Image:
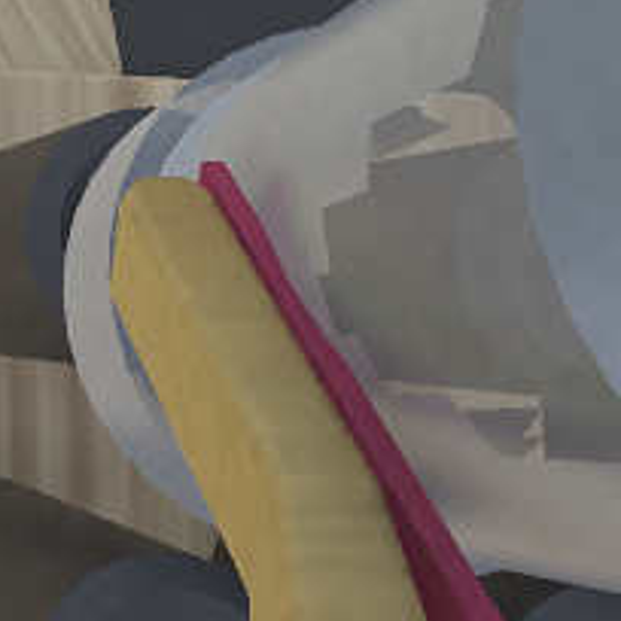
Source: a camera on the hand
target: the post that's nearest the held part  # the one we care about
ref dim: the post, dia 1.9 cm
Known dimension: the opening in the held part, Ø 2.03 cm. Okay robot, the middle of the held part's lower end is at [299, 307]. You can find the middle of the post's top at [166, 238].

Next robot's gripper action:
Tilt the held part's tail end 3° toward the bottom of the picture and 5° further from the camera, pivoting on its leading end. Move the held part 5 mm toward the top of the picture. Then push it straight on.
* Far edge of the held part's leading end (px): [540, 296]
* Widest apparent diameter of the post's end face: 223 px
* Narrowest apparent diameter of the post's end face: 202 px
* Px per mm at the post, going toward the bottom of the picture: 14.5
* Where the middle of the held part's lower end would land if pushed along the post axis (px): [171, 306]
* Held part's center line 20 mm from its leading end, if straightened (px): [441, 309]
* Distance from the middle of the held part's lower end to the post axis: 5 mm
